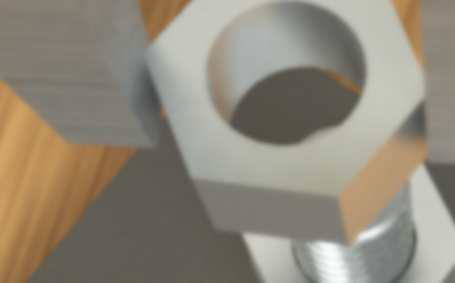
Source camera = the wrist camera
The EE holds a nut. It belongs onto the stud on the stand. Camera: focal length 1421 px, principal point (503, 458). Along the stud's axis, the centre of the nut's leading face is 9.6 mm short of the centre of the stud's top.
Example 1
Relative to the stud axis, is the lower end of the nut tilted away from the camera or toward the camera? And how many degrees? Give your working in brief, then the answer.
If it were straight, the nut would be seen about 29° from end-on
It's seen about 28° from end-on
Its rear end leans 29 - 28 = 1° toward the camera, so its lower end points away from the camera
Final answer: away, 1°
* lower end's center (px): (302, 133)
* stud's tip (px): (344, 181)
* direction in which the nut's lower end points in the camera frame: [-0.01, 0.24, 0.97]
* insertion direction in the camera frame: [-0.03, 0.27, 0.96]
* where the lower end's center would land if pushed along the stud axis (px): (313, 185)
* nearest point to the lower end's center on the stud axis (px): (336, 128)
